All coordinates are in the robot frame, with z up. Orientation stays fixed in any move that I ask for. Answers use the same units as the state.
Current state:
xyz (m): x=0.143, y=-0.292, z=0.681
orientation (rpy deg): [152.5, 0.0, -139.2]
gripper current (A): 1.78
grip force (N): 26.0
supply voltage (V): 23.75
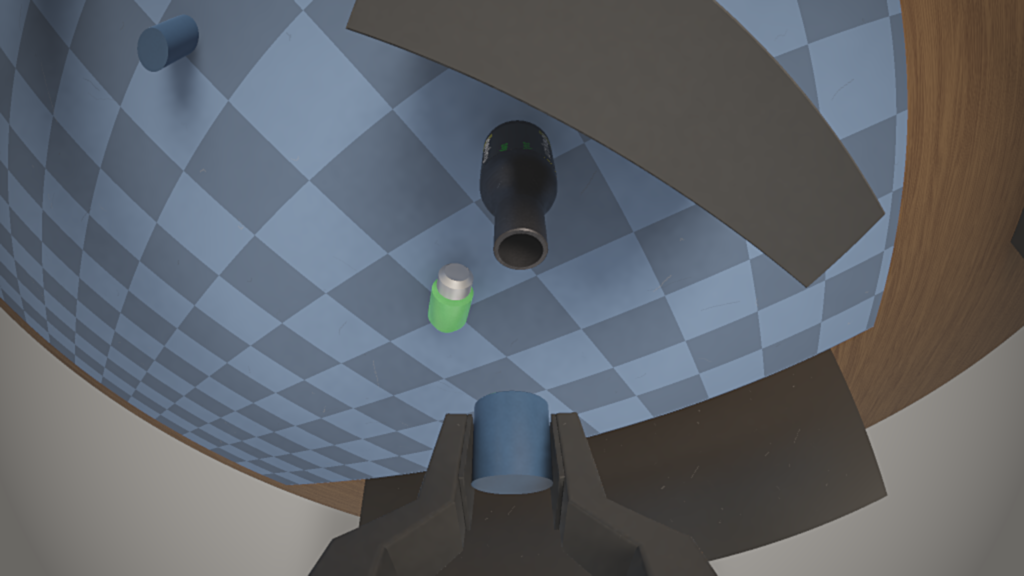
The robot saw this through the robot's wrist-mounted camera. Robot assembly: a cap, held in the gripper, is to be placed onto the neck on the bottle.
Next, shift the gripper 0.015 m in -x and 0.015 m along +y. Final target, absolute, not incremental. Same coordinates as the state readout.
x=0.128, y=-0.277, z=0.681
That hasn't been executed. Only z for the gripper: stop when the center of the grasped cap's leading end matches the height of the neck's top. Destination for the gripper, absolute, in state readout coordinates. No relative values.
x=0.143, y=-0.292, z=0.639
